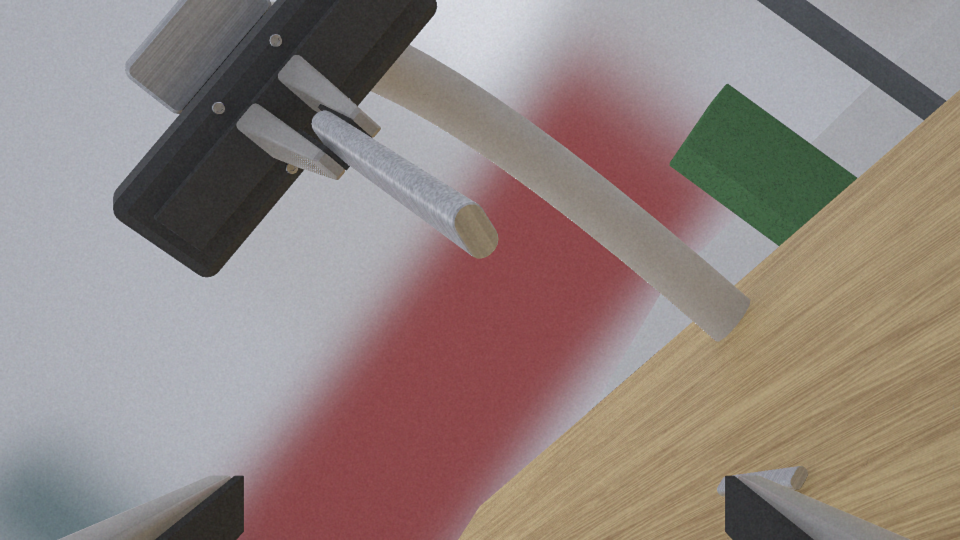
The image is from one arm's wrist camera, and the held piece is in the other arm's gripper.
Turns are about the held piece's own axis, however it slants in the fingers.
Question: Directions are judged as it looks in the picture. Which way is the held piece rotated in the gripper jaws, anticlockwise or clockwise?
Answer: clockwise
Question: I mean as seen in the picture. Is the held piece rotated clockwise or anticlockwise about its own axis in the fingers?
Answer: clockwise
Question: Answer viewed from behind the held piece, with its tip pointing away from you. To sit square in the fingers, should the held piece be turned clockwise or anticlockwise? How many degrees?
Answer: clockwise, 13°
